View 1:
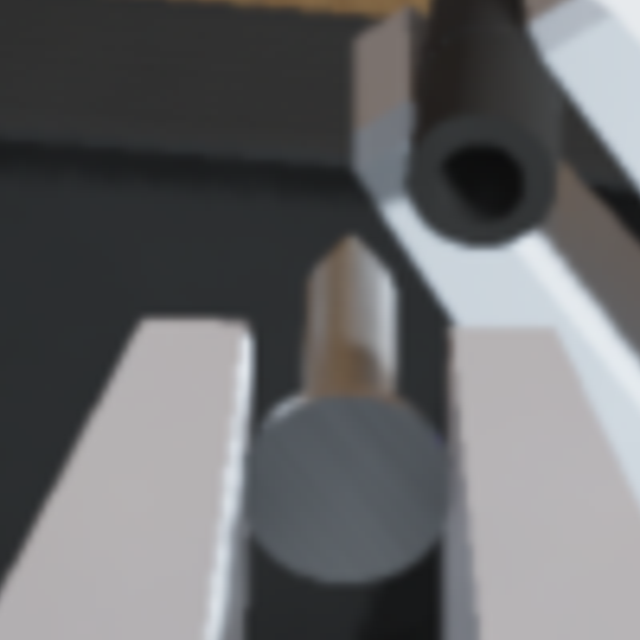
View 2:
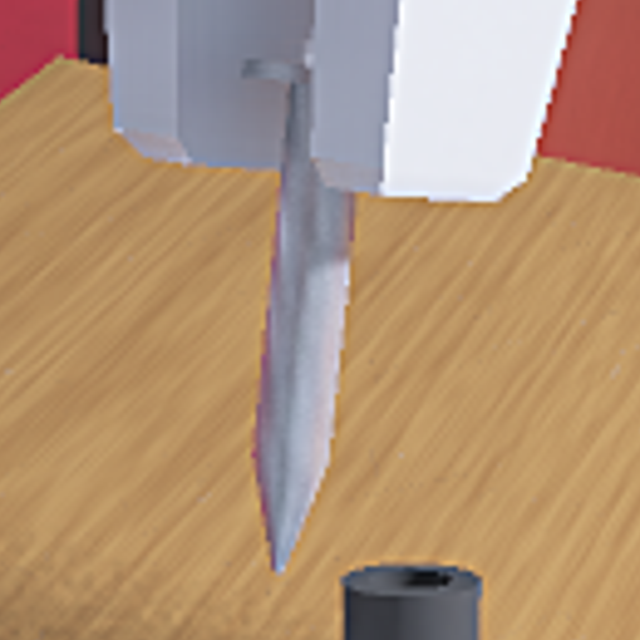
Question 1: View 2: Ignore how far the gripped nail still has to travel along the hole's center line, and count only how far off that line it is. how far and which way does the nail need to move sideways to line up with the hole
8 mm right

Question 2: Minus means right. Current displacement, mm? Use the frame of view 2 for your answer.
8 mm

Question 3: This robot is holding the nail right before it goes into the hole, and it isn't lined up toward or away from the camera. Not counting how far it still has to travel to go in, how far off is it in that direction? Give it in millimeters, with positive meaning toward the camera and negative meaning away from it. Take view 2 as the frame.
-1 mm

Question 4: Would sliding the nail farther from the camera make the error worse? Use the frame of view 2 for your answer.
Yes

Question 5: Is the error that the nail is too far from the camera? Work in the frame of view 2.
Yes

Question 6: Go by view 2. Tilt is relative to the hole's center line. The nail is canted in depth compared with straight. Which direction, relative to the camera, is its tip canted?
Toward the camera

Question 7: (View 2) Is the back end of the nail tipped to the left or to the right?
right

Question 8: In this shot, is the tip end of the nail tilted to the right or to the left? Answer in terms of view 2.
It's tilted to the left.
